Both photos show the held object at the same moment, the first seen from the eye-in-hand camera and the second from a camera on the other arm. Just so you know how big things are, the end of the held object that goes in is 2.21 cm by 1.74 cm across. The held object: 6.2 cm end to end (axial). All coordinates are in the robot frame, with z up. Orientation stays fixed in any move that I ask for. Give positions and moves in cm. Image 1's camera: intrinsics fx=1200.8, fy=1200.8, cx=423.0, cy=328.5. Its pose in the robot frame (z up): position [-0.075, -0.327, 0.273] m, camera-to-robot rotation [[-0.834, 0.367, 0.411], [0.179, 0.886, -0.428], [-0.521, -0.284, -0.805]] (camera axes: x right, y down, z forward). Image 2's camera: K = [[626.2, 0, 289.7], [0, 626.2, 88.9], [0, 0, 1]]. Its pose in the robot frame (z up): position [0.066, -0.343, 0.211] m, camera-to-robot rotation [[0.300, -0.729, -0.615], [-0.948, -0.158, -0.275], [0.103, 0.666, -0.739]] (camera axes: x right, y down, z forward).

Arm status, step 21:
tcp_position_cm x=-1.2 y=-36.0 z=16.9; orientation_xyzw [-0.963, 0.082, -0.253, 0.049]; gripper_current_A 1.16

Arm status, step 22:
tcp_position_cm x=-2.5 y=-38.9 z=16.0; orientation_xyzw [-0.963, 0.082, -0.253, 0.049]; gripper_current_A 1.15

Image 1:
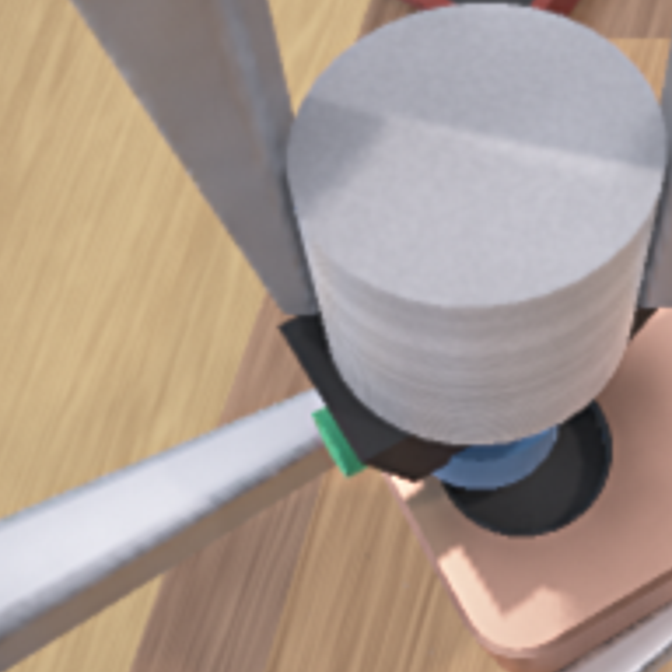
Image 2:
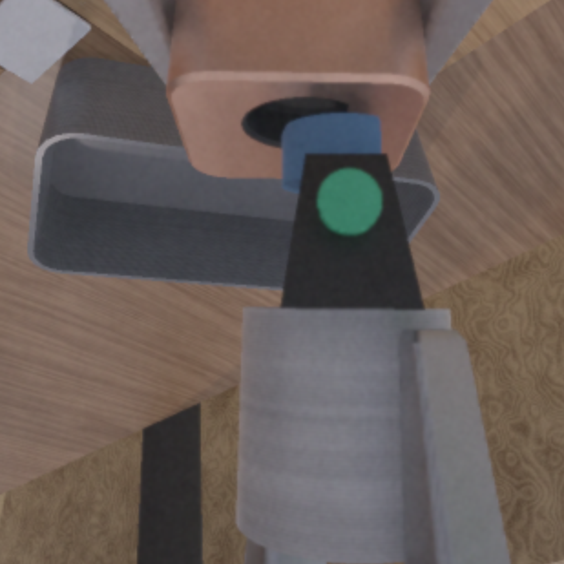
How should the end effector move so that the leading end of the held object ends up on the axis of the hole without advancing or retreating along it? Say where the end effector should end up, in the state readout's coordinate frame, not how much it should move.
x=-2.9 y=-38.3 z=15.8

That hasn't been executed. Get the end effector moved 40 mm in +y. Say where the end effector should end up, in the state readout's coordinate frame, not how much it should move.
x=-2.5 y=-34.9 z=16.0

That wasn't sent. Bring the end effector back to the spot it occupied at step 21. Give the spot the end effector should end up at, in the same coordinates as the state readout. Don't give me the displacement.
x=-1.2 y=-36.0 z=16.9
